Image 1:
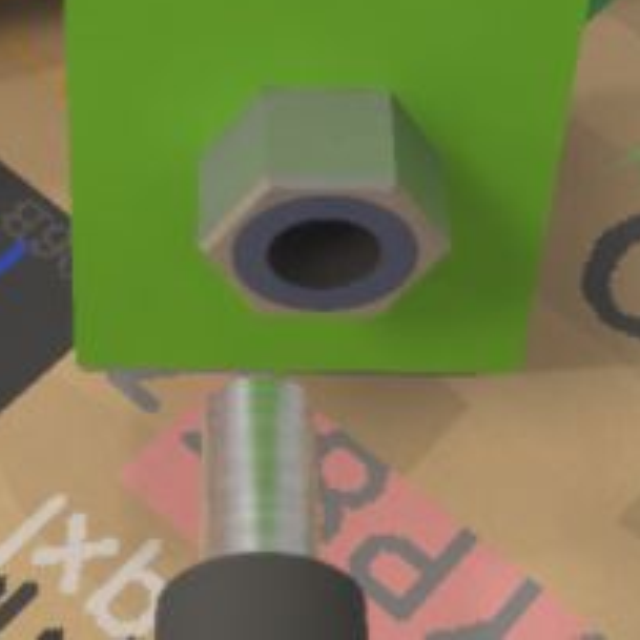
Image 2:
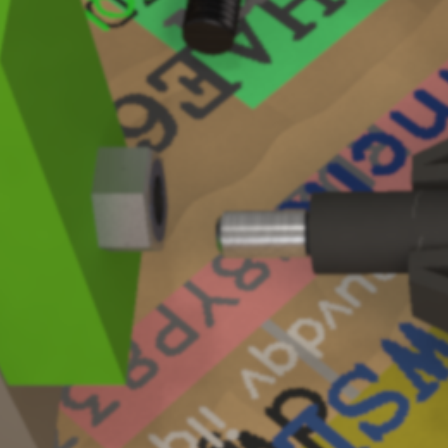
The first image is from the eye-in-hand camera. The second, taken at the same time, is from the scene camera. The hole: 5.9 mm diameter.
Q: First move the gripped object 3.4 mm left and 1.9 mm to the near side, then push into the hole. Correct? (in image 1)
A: No. That move goes the wrong way. Move the gripped object 3.4 mm right and 1.9 mm to the near side. Then slide it straight in.
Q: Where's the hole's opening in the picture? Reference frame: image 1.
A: (324, 254)
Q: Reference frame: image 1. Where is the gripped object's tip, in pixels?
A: (258, 395)
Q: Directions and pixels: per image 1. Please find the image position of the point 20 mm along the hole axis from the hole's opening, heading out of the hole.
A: (338, 633)
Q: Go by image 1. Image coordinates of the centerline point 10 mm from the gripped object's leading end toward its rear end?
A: (261, 587)
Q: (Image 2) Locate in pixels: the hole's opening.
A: (158, 200)
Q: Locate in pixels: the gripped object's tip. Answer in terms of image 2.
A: (218, 234)
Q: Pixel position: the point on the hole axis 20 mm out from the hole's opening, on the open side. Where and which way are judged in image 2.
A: (332, 200)
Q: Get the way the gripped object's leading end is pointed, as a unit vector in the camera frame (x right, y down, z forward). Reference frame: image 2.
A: [-1.00, 0.01, 0.01]
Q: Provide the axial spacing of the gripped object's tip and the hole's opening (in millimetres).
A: 6.9
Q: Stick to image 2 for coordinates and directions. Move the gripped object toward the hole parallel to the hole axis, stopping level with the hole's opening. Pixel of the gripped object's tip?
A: (158, 234)
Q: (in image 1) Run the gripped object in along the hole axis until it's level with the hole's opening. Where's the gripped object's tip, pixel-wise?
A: (258, 278)
